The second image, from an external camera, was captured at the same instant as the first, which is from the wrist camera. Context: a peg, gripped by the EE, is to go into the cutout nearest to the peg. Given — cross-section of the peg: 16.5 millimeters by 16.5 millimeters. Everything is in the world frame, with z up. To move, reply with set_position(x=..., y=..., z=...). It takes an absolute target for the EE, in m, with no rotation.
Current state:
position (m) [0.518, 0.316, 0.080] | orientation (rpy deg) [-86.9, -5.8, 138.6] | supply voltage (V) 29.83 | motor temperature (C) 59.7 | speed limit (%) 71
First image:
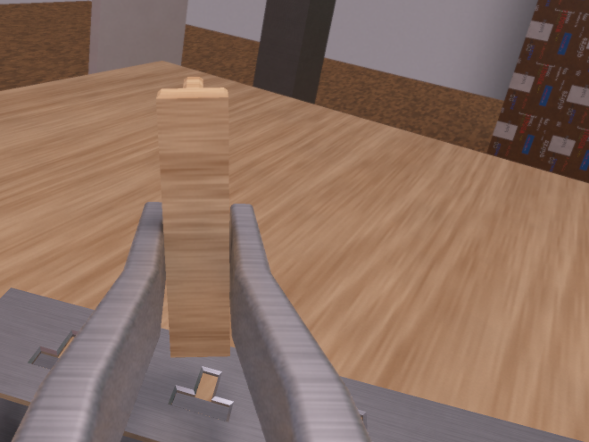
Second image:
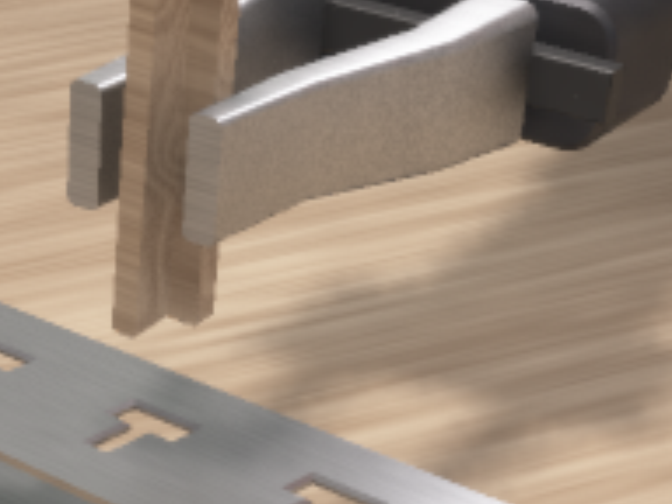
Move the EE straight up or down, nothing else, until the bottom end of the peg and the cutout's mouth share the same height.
set_position(x=0.518, y=0.316, z=0.059)
